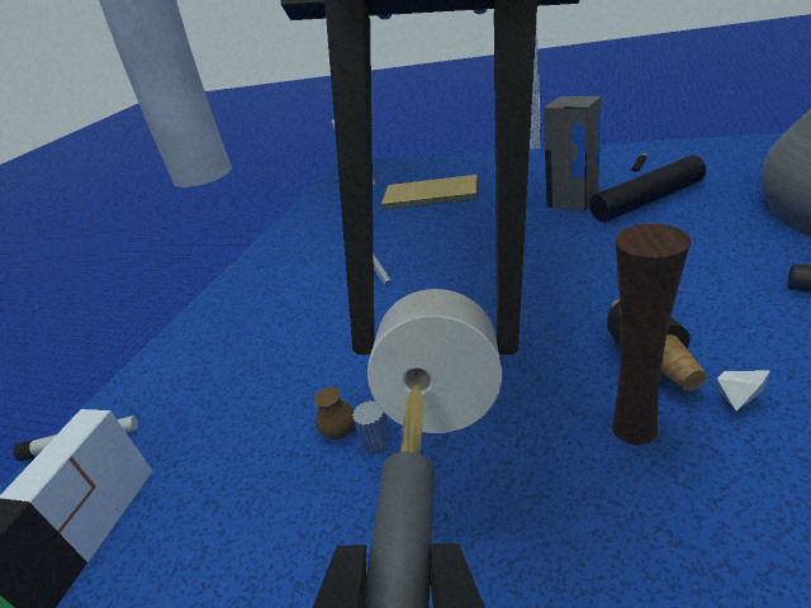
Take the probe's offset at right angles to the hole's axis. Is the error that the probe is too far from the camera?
No
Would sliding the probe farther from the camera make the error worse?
No
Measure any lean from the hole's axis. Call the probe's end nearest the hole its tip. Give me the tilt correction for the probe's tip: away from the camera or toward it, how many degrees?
Away from the camera, 9°
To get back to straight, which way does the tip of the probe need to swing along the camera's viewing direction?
Away from the camera
